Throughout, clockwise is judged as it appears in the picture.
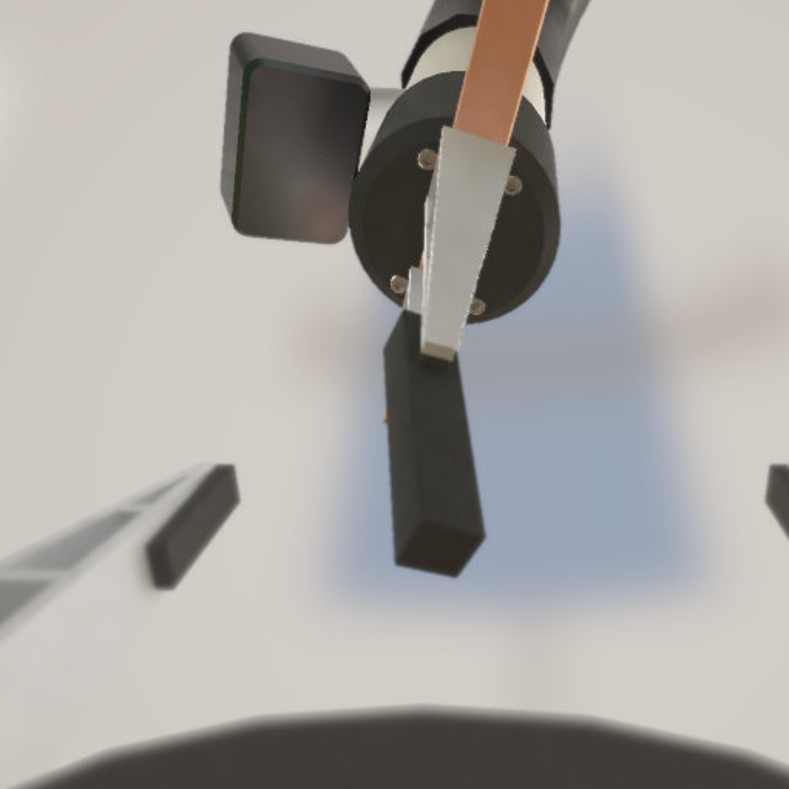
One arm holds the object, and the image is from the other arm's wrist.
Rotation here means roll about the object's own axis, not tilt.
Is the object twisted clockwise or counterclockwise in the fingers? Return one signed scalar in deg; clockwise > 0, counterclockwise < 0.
11

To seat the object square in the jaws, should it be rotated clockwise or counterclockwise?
counterclockwise
